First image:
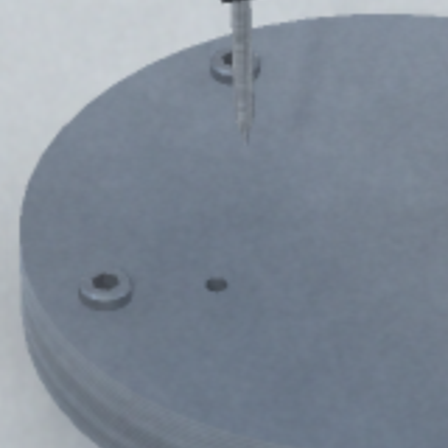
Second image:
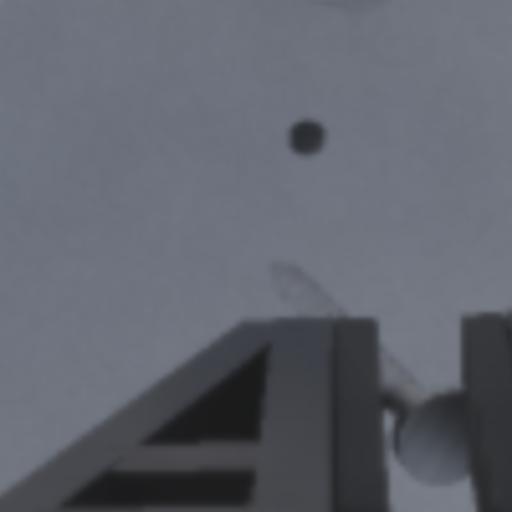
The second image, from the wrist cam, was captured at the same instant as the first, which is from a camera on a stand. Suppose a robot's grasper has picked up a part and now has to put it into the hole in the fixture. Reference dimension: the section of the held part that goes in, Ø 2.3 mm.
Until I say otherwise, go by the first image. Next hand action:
Swing the part's rear end 16° closer to the camera, pivoting on its tip. Move the part 3.5 mm left and 2.6 mm farther from the camera. Then guide it straight in.
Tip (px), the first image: (245, 143)
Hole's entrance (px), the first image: (216, 284)
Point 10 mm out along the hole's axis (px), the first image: (215, 216)
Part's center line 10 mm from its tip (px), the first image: (242, 61)
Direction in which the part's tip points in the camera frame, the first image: [0.02, 0.96, 0.26]
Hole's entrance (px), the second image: (307, 138)
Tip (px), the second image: (271, 264)
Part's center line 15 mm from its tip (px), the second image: (351, 345)
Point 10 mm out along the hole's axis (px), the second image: (314, 172)
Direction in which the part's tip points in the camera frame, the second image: [-0.23, -0.24, 0.94]
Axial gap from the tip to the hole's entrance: 22.2 mm
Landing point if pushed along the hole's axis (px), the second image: (261, 176)
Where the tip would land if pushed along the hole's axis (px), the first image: (246, 297)
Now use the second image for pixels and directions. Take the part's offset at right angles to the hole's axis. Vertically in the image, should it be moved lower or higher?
Higher
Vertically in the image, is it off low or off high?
Low
